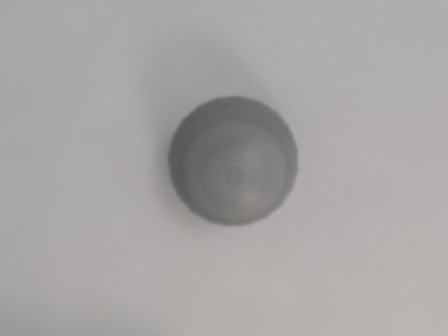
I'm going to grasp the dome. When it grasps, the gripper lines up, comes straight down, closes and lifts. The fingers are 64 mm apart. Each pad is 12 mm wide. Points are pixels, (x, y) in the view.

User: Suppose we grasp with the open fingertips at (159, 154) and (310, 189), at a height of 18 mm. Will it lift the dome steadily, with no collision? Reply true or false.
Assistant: false
